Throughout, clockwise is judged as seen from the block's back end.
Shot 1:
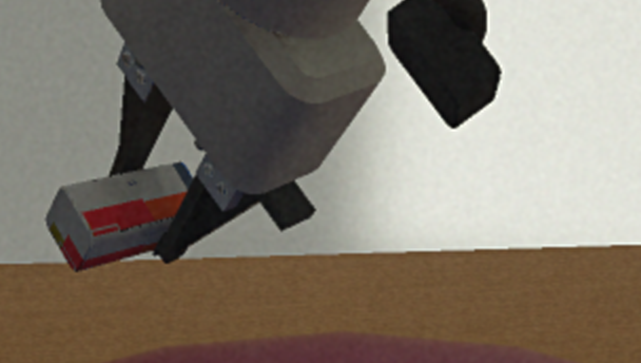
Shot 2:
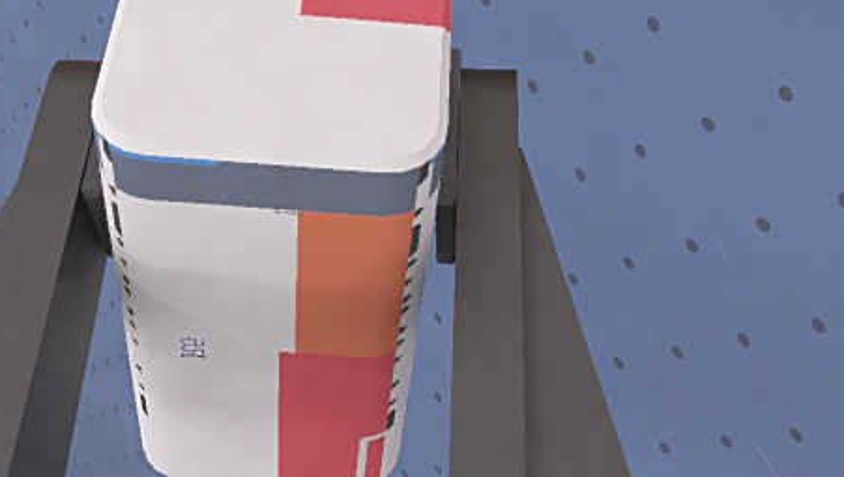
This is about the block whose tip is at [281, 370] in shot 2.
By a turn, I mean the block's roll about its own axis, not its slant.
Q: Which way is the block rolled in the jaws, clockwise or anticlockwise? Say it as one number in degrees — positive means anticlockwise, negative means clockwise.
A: +0.2
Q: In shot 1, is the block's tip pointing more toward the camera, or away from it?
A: Toward
